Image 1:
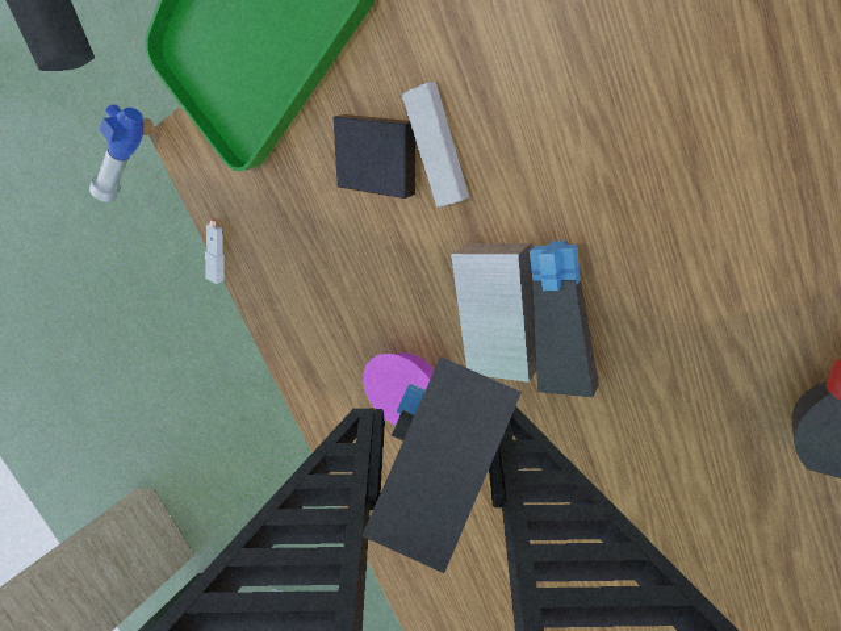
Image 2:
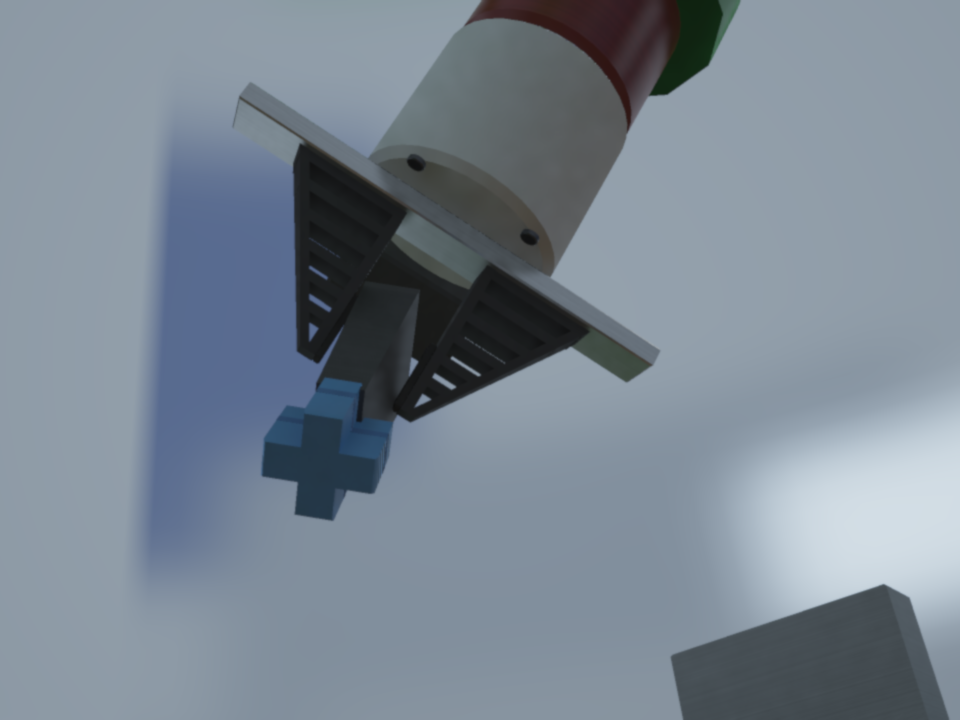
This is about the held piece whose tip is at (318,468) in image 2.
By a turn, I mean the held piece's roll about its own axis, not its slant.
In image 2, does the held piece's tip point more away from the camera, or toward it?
toward

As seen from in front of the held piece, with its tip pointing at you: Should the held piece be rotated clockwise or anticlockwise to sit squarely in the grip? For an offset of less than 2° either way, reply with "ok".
clockwise

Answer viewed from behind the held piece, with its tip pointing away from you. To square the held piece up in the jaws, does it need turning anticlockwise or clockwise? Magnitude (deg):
25° anticlockwise
